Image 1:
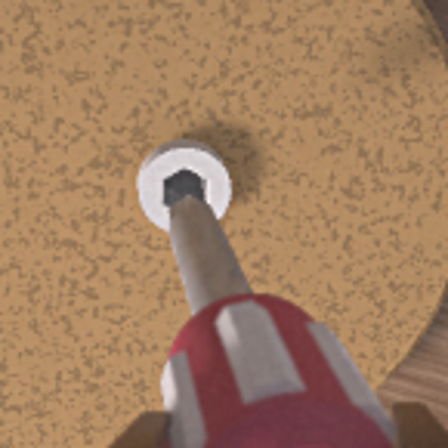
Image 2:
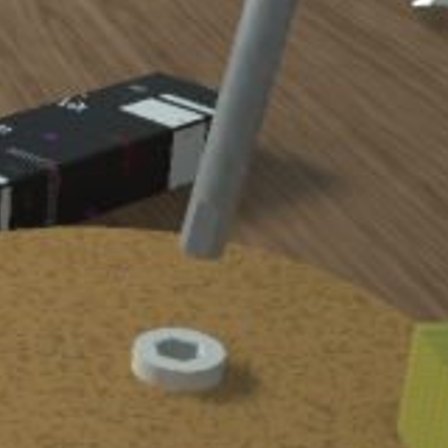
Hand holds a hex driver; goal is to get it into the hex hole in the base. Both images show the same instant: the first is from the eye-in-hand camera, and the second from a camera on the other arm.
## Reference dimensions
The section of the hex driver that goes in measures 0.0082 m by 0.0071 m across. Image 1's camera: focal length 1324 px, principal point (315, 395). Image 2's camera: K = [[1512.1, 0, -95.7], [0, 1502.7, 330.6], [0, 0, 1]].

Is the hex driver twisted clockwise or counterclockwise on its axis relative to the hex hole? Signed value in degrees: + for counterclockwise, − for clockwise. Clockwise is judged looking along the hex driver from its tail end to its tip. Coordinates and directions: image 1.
5.2
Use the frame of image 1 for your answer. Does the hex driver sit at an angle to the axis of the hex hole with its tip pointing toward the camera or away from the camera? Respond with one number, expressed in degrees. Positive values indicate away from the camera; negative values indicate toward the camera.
12.7
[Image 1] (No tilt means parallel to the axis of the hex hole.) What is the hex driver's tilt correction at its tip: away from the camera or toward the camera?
The tip needs 12.7° toward the camera.
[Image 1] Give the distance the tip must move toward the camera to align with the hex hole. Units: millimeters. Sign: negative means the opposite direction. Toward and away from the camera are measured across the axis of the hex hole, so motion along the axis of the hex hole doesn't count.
-3
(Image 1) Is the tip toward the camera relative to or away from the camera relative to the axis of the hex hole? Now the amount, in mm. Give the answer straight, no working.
toward, 3 mm
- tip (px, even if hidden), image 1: (190, 218)
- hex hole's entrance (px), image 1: (185, 191)
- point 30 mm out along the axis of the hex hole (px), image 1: (200, 266)
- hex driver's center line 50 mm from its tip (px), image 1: (219, 294)
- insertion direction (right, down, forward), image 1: [-0.16, -0.52, 0.84]
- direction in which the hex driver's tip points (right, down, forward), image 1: [-0.16, -0.32, 0.93]
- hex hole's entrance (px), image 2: (179, 349)
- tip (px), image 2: (199, 254)
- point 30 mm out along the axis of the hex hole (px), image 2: (196, 196)
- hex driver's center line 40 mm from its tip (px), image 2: (262, 31)
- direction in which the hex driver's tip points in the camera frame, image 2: [-0.20, 0.92, 0.35]
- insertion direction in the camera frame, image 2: [-0.01, 0.88, 0.47]
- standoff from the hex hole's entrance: 18 mm
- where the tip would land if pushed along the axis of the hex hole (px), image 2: (189, 343)
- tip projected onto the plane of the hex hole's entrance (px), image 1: (181, 176)
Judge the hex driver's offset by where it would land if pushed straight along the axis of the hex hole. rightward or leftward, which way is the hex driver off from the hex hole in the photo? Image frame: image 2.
rightward
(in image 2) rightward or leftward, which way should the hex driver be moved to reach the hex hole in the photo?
leftward
